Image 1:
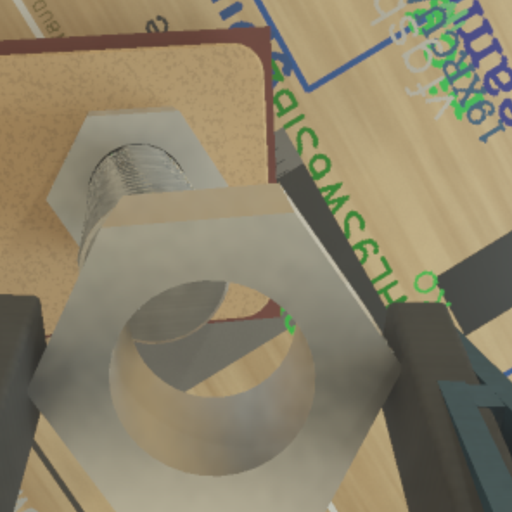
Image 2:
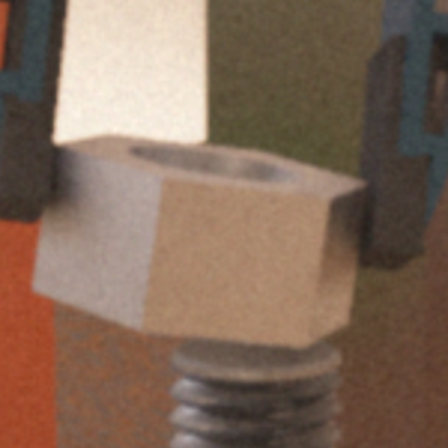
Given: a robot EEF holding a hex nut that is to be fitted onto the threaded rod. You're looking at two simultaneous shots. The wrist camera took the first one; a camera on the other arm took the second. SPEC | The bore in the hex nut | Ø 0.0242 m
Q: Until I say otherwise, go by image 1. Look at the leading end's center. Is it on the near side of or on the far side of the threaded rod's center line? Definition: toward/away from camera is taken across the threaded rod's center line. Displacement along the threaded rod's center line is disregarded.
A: Far side
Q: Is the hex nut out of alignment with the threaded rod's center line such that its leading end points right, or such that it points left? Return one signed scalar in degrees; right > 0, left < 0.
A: +8
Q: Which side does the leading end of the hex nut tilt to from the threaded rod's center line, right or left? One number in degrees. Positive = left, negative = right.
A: -8
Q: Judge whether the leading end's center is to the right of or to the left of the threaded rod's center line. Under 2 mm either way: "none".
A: Right
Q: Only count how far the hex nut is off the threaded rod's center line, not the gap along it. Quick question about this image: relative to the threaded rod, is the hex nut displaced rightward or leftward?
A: It's displaced rightward.
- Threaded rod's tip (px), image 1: (156, 272)
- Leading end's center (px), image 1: (212, 318)
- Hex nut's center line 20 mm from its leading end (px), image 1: (211, 378)
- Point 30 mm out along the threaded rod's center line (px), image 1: (173, 350)
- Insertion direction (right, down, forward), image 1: [-0.09, -0.13, 0.99]
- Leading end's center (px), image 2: (193, 308)
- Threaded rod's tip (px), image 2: (256, 349)
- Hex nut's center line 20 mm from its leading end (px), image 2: (214, 166)
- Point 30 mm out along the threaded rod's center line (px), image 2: (257, 132)
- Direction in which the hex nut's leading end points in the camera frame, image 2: [-0.18, 0.96, 0.20]
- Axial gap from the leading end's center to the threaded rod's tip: 4.6 mm
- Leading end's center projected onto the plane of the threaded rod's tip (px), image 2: (194, 341)
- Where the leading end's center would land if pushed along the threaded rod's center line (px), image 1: (207, 308)
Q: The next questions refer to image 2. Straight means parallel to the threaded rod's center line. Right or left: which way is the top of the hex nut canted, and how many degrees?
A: Right, 8 degrees
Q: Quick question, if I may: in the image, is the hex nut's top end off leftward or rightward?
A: It is off 8° rightward.
